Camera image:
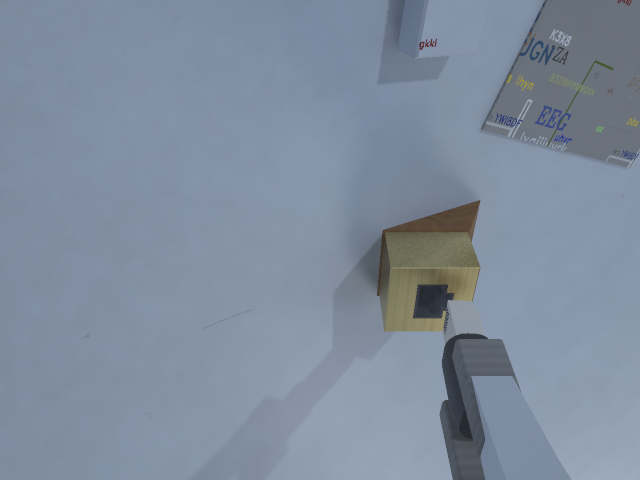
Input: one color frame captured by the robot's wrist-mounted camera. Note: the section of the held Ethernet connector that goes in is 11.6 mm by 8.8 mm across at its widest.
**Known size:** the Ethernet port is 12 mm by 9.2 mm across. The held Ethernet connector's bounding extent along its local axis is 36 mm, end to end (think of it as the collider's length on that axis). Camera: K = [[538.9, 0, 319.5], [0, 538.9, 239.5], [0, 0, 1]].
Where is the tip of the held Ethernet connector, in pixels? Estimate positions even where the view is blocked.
(456, 316)
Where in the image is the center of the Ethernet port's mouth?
(430, 301)
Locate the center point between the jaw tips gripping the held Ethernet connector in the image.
(468, 379)
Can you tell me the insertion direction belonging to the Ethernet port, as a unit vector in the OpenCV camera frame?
[0.00, -0.60, 0.80]
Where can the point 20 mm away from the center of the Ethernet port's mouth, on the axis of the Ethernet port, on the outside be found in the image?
(442, 354)
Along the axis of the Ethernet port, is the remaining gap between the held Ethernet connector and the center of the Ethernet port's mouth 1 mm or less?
No
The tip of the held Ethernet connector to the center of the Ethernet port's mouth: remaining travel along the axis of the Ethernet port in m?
0.006 m
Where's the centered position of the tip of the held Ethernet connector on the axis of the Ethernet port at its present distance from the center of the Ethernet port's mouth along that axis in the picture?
(433, 316)
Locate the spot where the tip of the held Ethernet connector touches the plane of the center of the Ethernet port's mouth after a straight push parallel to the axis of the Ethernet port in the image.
(452, 301)
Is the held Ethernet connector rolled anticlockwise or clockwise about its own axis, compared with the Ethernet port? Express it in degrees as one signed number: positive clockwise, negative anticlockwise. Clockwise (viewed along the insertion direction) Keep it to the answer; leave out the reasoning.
0
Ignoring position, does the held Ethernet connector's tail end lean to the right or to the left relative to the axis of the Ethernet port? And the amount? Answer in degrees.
1 degree left
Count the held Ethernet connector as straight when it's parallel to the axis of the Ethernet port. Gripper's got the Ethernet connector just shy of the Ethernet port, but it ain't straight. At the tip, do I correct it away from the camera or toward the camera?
Toward
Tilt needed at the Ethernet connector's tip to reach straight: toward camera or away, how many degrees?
Toward, 5°
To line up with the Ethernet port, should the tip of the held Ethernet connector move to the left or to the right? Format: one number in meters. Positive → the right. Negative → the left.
-0.006
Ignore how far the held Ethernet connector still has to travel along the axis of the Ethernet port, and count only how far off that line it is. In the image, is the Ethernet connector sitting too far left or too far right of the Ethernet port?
Right
